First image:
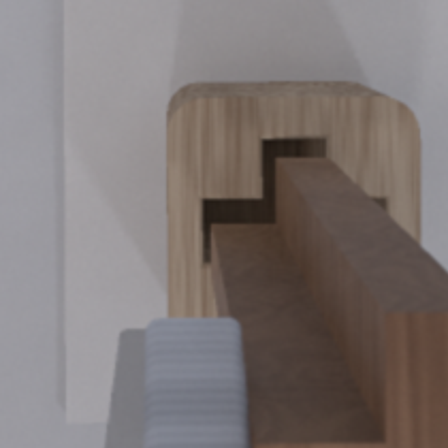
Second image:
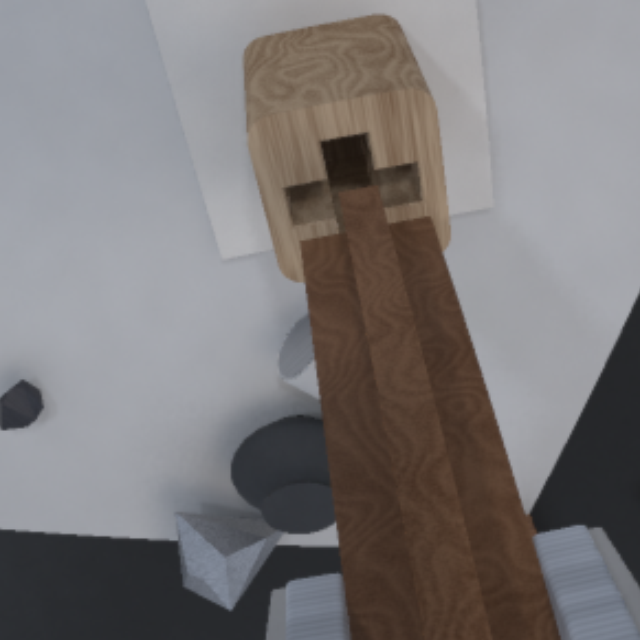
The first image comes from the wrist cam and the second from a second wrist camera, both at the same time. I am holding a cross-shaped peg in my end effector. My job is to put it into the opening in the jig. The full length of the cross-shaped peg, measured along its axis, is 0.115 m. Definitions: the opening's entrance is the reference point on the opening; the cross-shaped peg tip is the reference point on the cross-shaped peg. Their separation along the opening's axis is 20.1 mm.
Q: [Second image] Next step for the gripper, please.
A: It's lined up and straight, so push it straight in.
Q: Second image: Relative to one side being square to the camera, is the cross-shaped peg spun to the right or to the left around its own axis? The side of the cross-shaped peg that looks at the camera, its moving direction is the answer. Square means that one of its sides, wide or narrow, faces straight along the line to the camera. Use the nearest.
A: Right
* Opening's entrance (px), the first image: (294, 231)
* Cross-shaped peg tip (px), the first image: (303, 250)
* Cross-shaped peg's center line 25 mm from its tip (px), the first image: (320, 280)
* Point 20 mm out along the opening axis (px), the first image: (306, 251)
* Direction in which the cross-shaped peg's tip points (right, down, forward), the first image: [-0.01, 0.01, 1.00]
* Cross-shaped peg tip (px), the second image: (367, 243)
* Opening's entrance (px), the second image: (354, 195)
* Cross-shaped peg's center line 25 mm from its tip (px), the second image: (384, 314)
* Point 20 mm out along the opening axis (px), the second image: (365, 243)
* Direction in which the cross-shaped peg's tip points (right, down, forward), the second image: [-0.09, -0.67, 0.74]
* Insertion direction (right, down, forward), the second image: [-0.08, -0.67, 0.74]
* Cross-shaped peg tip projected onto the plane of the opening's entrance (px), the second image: (356, 195)
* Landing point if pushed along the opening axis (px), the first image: (292, 230)
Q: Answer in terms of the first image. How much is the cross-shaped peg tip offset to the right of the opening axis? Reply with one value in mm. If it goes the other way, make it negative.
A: -0.5
